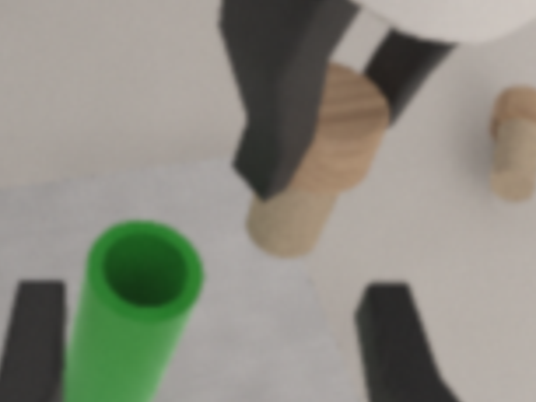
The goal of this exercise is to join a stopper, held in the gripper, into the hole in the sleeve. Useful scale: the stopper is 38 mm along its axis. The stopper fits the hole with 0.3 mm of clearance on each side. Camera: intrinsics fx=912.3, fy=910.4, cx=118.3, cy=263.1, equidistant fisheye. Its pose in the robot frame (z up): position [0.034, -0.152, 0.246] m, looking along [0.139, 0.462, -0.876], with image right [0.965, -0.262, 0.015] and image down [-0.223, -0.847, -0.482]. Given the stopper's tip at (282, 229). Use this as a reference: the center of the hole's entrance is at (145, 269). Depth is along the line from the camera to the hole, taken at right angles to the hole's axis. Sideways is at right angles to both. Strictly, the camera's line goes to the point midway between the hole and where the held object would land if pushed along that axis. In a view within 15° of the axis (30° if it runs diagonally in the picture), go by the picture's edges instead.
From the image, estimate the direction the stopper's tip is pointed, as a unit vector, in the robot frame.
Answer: [-0.10, -0.11, -0.99]
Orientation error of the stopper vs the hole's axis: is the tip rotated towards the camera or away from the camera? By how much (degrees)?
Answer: Towards, 4°
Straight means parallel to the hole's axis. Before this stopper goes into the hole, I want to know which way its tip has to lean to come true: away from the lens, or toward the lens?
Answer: Away from the lens
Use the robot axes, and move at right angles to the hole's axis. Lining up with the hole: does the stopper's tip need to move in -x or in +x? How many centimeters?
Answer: -x, 3.0 cm
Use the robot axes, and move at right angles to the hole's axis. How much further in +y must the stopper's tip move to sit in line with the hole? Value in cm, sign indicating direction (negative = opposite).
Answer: -0.3
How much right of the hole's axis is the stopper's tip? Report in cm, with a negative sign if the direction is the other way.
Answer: 2.2
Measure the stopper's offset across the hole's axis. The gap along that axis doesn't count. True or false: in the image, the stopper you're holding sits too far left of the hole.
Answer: False
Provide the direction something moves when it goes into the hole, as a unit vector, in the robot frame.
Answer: [-0.13, 0.00, -0.99]
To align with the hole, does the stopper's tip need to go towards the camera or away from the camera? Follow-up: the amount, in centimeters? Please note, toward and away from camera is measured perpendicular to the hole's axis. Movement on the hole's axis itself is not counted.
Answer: Towards, 2.1 cm
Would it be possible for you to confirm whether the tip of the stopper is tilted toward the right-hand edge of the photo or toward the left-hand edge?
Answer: It is tilted toward the right-hand edge.
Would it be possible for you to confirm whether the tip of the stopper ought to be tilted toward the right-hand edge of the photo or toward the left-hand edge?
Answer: It ought to be tilted toward the left-hand edge.
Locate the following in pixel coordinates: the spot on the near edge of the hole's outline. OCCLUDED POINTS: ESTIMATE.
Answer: (129, 303)
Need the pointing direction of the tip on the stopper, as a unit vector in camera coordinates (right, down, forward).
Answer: [-0.09, 0.60, 0.80]
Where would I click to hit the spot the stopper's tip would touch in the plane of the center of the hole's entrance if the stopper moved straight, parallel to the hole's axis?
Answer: (278, 235)
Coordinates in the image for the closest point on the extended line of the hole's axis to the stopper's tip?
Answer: (147, 263)
